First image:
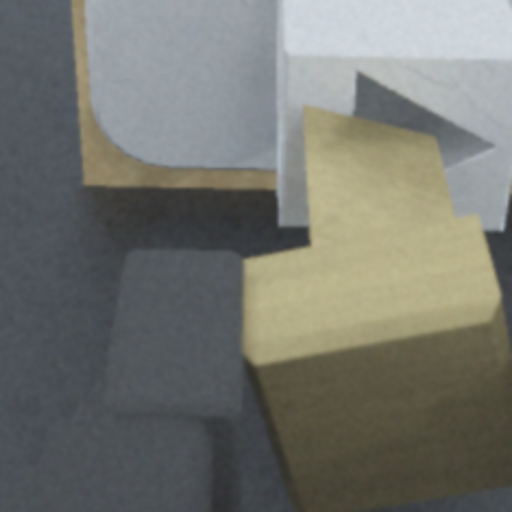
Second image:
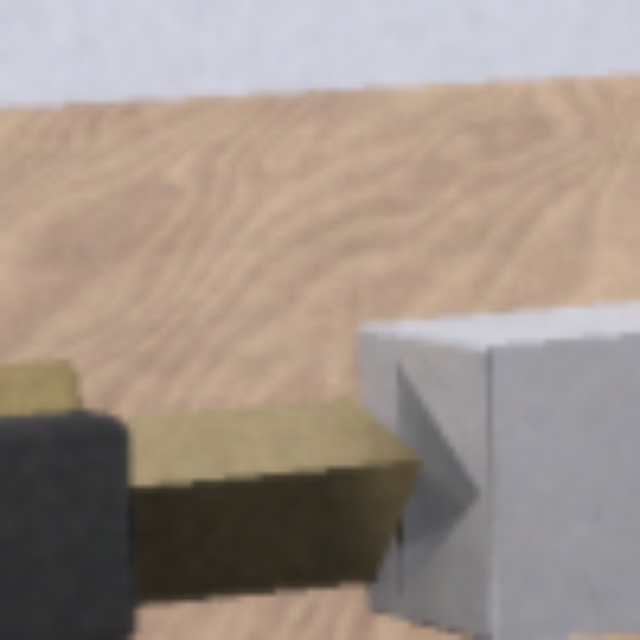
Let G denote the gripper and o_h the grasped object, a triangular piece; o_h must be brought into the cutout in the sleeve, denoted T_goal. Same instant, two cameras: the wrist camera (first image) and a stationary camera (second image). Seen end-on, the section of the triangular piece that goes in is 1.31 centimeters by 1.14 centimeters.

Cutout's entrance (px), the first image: [399, 146]
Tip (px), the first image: [356, 153]
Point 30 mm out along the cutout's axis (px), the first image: [439, 363]
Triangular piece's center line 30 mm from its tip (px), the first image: [386, 376]
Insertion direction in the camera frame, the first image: [0.01, -0.50, 0.86]
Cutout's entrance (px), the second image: [424, 482]
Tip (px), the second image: [382, 480]
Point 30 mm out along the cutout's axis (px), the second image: [6, 519]
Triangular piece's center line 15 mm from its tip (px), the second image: [176, 499]
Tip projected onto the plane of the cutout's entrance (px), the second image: [400, 478]
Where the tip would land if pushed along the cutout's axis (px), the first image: [355, 146]

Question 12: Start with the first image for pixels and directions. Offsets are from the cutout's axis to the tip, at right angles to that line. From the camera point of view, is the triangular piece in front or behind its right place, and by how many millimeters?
In front, 0.8 mm

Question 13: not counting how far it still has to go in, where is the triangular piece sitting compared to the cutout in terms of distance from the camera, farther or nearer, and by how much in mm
nearer, 0.8 mm

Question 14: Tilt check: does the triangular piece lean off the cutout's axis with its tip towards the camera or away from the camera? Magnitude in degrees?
0 deg

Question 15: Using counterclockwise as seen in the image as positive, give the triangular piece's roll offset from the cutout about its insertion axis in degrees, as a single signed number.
15

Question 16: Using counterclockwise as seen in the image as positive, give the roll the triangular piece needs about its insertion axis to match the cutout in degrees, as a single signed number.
-15
